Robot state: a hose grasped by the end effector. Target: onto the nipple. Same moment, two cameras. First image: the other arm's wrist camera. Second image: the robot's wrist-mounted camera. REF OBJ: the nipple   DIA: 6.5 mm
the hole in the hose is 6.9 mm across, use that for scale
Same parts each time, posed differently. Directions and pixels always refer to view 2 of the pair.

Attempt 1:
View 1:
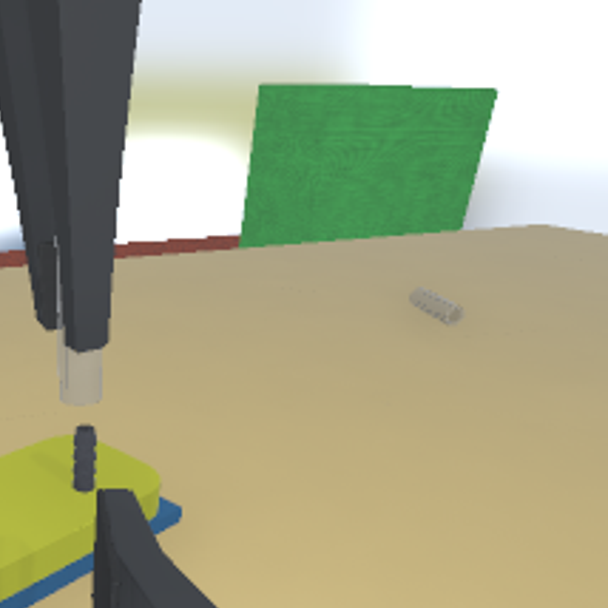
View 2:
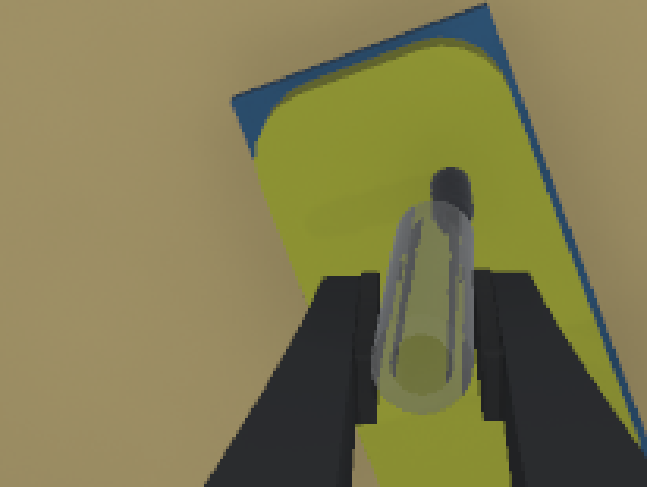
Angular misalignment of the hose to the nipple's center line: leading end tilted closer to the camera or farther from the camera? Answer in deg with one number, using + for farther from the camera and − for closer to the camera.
-1

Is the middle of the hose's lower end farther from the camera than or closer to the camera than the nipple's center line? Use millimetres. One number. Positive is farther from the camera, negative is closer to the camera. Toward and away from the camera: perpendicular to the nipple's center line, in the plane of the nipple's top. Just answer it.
+0.1

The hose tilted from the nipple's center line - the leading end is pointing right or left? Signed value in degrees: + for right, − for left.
+3

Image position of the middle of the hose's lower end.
x=434, y=238

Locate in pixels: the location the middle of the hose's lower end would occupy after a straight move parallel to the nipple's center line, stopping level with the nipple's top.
x=434, y=221

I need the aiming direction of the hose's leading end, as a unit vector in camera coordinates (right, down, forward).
[0.03, -0.12, 0.99]

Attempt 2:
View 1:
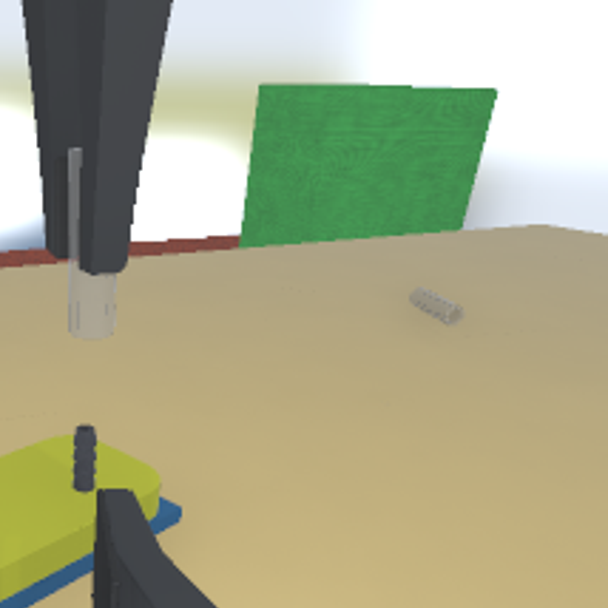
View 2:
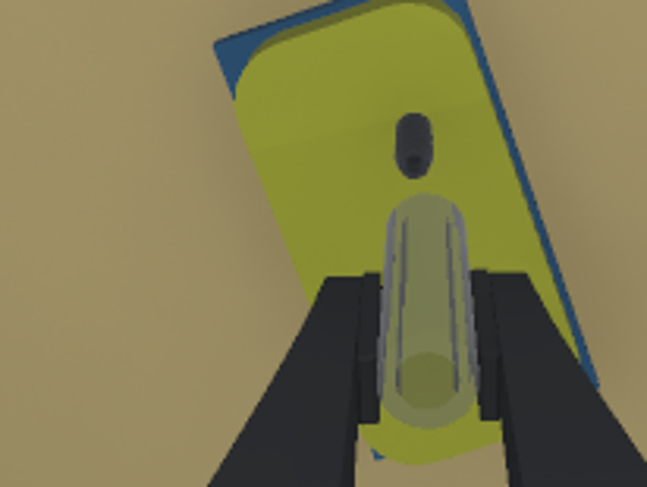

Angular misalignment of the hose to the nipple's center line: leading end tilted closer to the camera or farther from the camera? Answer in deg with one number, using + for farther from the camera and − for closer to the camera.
0

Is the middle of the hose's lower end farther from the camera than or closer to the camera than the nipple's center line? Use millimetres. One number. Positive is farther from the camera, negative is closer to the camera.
0.0

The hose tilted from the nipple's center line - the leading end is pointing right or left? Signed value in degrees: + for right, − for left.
0

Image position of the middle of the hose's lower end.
x=426, y=230

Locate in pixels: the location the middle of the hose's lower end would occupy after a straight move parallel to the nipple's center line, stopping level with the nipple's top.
x=424, y=164

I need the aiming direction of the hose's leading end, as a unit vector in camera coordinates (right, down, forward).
[-0.02, -0.20, 0.98]

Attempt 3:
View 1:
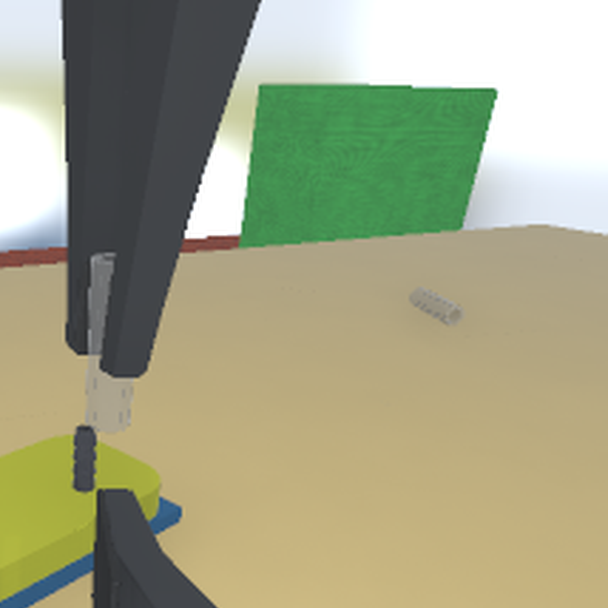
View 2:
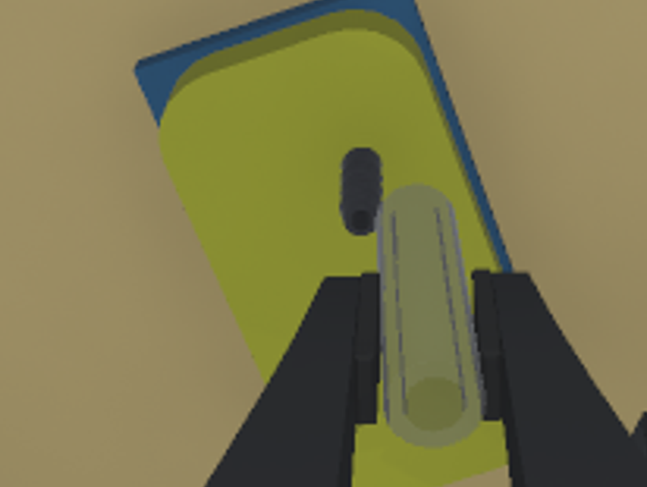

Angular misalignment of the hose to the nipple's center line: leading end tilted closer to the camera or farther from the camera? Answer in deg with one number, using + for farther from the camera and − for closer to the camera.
0

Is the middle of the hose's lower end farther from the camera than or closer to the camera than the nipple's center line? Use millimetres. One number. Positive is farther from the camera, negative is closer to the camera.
-2.4

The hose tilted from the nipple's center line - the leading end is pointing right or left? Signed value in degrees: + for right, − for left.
-1

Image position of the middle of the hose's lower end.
x=415, y=219

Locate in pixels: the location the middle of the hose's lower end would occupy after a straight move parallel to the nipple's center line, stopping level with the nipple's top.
x=414, y=203

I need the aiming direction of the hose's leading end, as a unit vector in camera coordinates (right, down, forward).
[-0.07, -0.30, 0.95]
